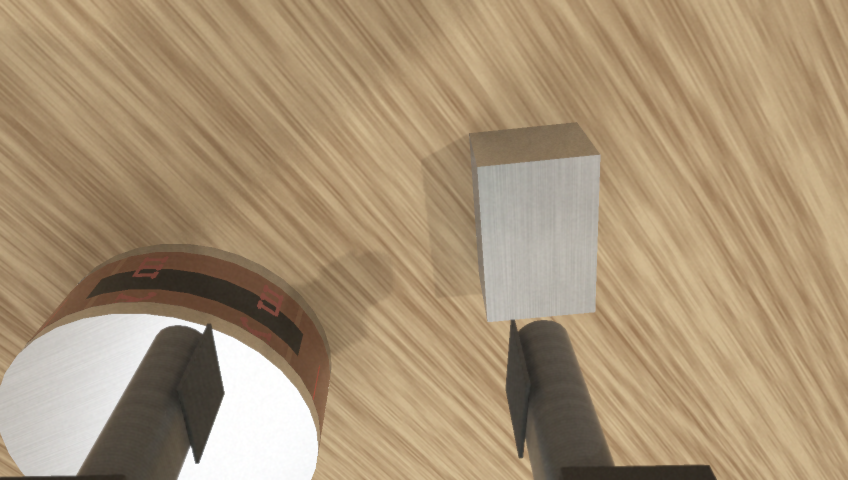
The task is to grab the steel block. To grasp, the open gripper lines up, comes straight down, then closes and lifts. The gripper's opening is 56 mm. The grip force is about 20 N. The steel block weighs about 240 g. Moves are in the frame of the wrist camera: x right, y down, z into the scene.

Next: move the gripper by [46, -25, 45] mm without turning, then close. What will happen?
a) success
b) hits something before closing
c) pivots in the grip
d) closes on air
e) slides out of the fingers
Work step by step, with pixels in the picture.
Open fingertips: [449, 234] and [660, 232]
Their height above the table: 15 mm
Way in: clear.
The fingers overlap it by 9 mm from their tips.
Width at the pads: 28 mm
Once gripped, the pads press on it head-on.
Weight: about 240 g
Center of mass: [532, 222], 2 mm horizontally from the middle of where it's gripped
The pads can hold that.
Answer: a
